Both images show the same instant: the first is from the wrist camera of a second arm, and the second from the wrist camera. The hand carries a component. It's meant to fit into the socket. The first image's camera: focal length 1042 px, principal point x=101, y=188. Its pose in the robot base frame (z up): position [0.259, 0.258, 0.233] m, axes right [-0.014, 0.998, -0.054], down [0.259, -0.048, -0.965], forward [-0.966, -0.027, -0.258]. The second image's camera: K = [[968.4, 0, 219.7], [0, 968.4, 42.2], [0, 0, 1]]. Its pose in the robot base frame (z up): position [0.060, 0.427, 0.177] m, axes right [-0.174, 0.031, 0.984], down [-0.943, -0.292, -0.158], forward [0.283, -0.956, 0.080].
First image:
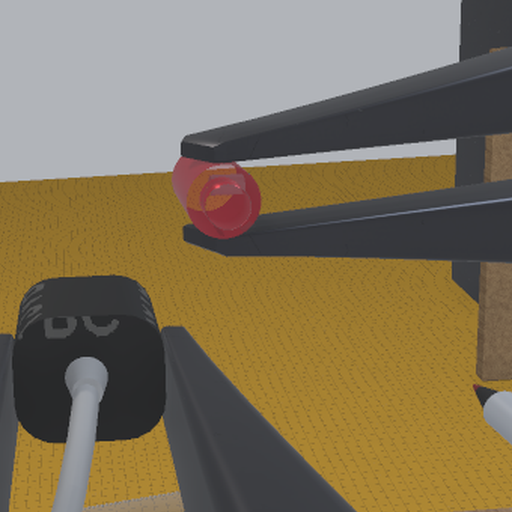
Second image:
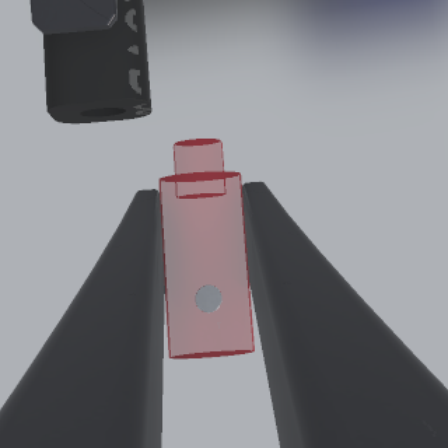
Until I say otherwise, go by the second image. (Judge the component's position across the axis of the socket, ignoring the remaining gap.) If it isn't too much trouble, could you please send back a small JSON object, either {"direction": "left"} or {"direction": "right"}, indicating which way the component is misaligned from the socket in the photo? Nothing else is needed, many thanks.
{"direction": "right"}
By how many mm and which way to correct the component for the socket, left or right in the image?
15.9 mm left
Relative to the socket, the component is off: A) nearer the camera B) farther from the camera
A
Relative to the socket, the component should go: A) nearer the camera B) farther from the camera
B
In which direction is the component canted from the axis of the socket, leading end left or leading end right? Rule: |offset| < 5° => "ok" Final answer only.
ok
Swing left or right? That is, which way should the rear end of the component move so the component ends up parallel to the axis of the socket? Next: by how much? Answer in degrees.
1° right
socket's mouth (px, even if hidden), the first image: x=83, y=330
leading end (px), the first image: x=228, y=207
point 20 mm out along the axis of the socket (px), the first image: x=82, y=295
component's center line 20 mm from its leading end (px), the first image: x=212, y=188
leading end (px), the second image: x=197, y=142
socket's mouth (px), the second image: x=103, y=112
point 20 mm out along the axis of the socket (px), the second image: x=109, y=220
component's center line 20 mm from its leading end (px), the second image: x=206, y=270
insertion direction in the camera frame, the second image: [-0.09, -0.97, 0.24]
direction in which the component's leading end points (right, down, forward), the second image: [-0.07, -0.97, 0.24]
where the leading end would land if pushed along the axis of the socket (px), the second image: x=191, y=76
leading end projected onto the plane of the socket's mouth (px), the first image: x=239, y=220
